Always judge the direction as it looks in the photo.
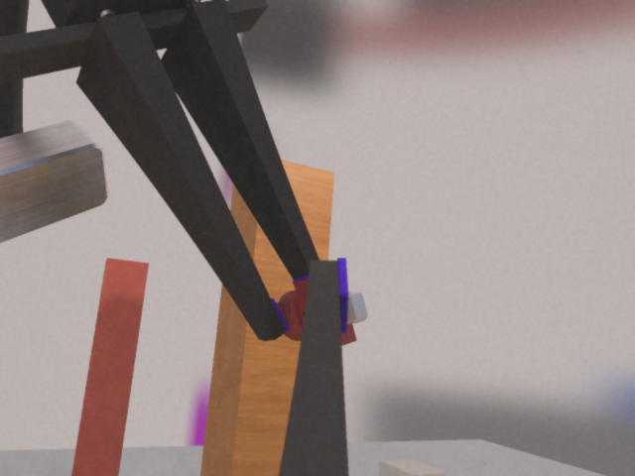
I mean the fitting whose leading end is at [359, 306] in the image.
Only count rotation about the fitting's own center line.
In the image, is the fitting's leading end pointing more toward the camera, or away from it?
toward

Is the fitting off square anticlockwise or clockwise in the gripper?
clockwise

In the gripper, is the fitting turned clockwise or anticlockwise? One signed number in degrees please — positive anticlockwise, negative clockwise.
-16
